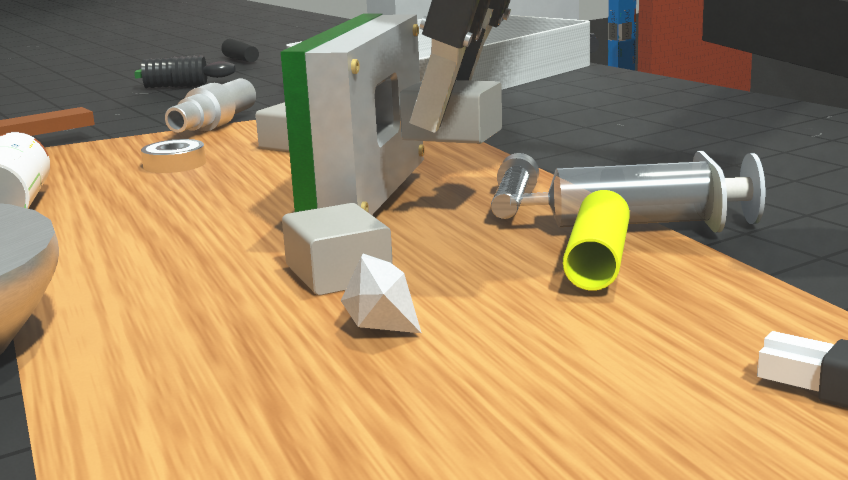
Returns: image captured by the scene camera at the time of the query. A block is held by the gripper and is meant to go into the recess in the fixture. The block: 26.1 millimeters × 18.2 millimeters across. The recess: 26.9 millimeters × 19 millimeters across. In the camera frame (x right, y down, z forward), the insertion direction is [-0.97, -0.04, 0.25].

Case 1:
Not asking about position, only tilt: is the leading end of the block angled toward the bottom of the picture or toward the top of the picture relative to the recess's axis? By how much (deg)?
1 degree up

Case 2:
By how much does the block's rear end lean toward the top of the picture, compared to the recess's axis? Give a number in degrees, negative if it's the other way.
-1

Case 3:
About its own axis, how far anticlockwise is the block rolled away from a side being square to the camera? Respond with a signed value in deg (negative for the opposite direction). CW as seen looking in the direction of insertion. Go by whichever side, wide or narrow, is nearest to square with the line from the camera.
12

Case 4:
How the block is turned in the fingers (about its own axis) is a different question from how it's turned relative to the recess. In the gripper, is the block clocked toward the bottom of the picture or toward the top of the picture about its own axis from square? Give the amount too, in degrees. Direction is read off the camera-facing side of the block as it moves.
0 degrees

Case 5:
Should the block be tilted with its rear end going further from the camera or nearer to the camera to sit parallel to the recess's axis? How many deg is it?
7 degrees further

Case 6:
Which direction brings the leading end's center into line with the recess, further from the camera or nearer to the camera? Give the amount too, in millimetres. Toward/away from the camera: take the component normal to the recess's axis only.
0.2 mm nearer

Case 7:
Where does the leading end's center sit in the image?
[413, 109]

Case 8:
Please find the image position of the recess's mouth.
[387, 109]

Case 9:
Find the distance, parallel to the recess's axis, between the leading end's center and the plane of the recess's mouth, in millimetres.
9.8 mm

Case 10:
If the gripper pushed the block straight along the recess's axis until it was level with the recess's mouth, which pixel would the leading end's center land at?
[387, 108]
